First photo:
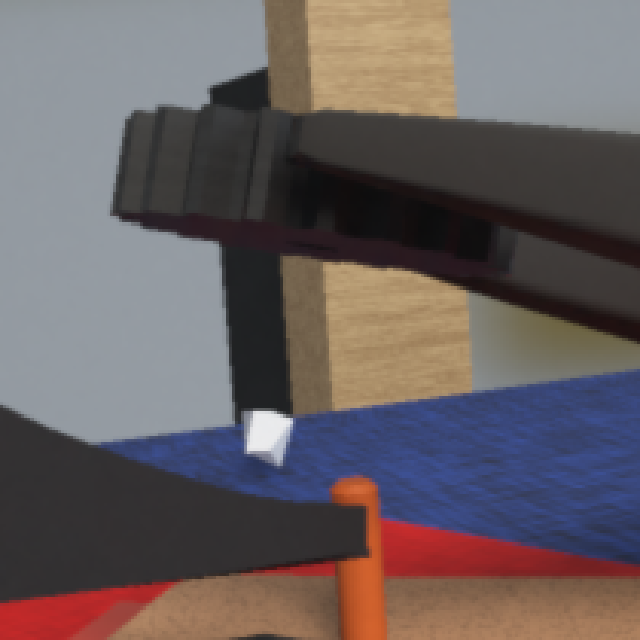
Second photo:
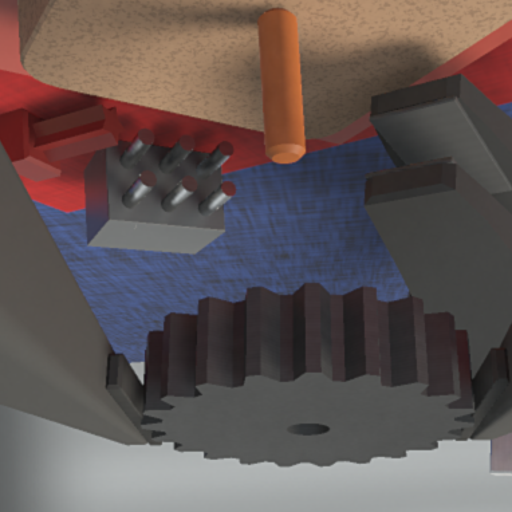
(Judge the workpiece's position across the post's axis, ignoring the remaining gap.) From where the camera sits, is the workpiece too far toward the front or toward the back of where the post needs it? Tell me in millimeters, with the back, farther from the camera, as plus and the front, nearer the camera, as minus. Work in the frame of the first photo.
-2.3 mm
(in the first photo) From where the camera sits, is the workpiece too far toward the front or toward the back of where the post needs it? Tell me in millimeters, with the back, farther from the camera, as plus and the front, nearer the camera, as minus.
-2.3 mm
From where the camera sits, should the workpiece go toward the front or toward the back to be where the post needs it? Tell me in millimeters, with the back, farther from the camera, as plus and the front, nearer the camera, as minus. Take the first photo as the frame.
+2.3 mm
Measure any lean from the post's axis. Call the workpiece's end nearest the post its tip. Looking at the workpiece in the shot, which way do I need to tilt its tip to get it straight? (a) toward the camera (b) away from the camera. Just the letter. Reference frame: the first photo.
b
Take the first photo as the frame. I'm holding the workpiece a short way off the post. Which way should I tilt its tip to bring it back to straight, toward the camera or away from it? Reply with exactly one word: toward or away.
away
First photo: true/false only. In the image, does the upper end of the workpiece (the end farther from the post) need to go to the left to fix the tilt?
true
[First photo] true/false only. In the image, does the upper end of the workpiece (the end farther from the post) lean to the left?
false
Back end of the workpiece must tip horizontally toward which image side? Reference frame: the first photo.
Left
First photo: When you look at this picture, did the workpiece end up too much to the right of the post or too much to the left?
left
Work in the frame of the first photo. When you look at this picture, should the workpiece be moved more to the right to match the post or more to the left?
right
